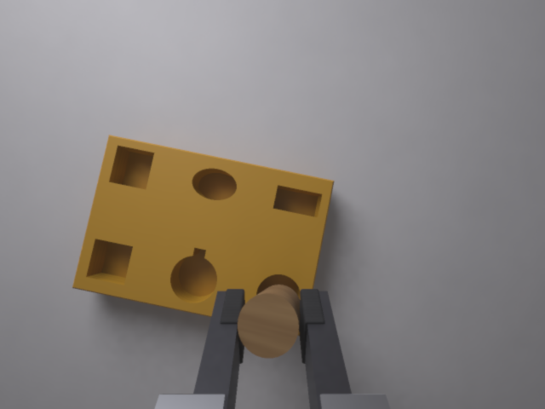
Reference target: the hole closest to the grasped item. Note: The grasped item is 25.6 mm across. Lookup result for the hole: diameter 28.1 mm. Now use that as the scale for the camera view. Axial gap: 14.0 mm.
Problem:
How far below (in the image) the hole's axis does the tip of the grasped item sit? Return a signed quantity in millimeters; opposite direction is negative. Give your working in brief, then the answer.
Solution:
Tip at x=279, y=307, hole at x=278, y=296
Gap along the axis ≈ 14.0 mm
Pushed straight in, it lands at x=278, y=301
Its miss has a component of 4.4 px toward the bottom of the picture
Scale that way ≈ 1.63 px/mm
Offset = 4.4 / 1.63 = 2.7 mm
Answer: 2.7
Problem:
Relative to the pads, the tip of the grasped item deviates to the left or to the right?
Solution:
Right
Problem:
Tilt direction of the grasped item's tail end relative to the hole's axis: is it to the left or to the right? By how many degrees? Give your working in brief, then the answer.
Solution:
Tip at x=279, y=307
50 mm back along its center line: x=268, y=323
If it were straight, that would be at x=281, y=339
The difference has a component of 12.8 px to the left
At about 2.37 px/mm, that's 12.8 / 2.37 = 5.4 mm
Its tail end leans asin(5.4 / 50) = 6° that way, so its tip points to the right
Answer: 6° left
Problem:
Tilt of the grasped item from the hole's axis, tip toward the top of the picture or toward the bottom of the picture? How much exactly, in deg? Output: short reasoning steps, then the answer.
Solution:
Tip at x=279, y=307
50 mm back along its center line: x=268, y=323
If it were straight, that would be at x=281, y=339
The difference has a component of 14.7 px toward the top of the picture
At about 2.42 px/mm, that's 14.7 / 2.42 = 6.1 mm
Its tail end leans asin(6.1 / 50) = 7° that way, so its tip points toward the bottom of the picture
Answer: 7° down
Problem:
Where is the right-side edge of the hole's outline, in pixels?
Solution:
x=300, y=296
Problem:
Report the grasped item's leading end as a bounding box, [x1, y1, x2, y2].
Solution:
[257, 284, 301, 330]
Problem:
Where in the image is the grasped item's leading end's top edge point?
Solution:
x=279, y=284
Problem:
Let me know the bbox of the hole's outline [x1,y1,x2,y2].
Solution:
[256, 274, 300, 319]
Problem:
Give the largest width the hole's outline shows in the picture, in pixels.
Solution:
46
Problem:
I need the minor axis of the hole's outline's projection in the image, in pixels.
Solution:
44
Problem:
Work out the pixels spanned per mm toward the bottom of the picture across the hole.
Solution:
1.6
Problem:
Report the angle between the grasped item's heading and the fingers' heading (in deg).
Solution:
36
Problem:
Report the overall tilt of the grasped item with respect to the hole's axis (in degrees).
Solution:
9
